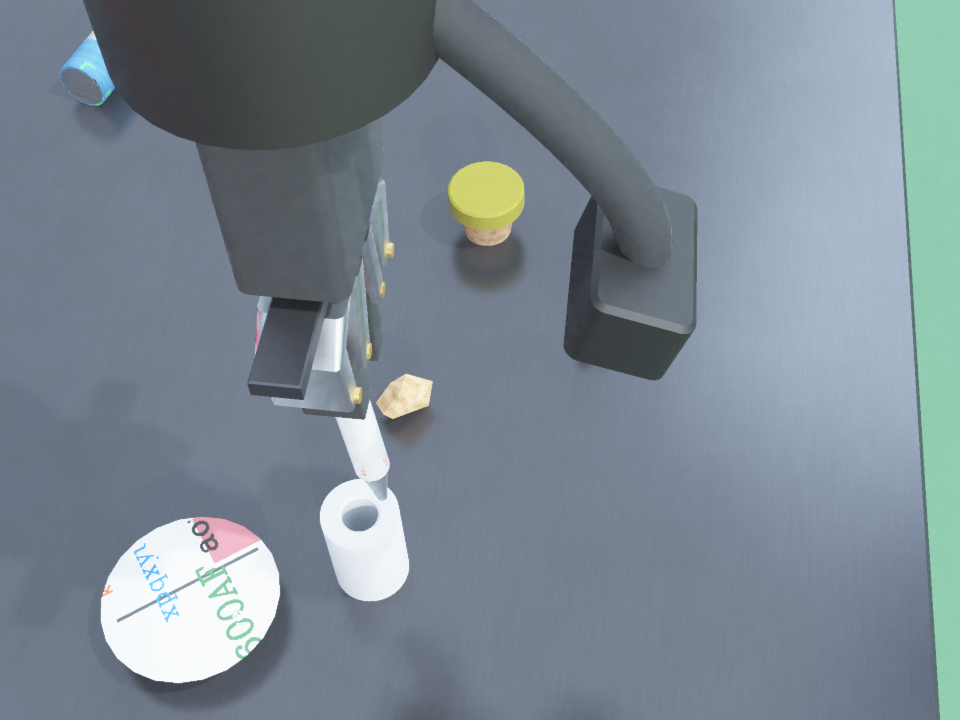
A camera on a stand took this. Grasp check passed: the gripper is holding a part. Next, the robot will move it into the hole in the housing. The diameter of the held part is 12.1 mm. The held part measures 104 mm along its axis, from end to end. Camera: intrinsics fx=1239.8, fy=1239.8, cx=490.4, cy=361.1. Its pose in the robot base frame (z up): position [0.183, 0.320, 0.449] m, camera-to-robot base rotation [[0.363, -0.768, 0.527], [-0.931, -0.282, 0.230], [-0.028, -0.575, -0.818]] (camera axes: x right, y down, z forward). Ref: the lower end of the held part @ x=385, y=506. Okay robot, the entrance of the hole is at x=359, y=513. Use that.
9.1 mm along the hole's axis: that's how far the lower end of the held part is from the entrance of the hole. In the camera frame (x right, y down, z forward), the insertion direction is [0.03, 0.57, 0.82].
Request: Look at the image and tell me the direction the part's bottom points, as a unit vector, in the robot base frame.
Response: [0.02, -0.06, -1.00]

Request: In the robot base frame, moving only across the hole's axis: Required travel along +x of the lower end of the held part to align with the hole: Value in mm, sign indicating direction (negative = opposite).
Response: -2
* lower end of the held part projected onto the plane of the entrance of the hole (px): x=388, y=517

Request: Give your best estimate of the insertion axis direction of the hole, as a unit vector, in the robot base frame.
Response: [0.00, 0.00, -1.00]
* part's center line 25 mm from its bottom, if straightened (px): x=378, y=471
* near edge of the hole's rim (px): x=362, y=529

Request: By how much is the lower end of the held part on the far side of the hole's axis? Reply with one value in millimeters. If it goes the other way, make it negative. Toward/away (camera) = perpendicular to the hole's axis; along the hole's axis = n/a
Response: -5

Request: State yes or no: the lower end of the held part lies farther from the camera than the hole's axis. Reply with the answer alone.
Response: no

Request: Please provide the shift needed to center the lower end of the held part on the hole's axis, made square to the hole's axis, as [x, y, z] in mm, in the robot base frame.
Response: [-2.0, 10.7, 0.0]
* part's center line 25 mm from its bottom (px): x=373, y=471
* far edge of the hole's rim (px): x=356, y=497
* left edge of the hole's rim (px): x=341, y=517
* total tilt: 3.9°
